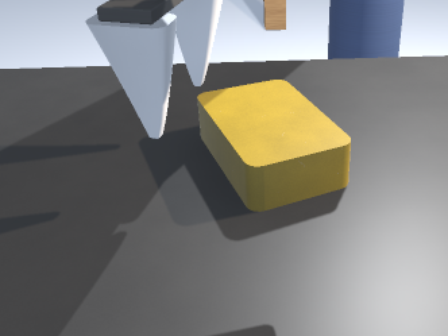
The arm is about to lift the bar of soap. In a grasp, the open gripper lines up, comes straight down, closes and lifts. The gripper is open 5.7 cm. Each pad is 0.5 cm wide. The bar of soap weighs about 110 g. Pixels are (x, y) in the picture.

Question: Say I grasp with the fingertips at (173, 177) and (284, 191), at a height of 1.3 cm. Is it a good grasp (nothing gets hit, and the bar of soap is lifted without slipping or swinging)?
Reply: No
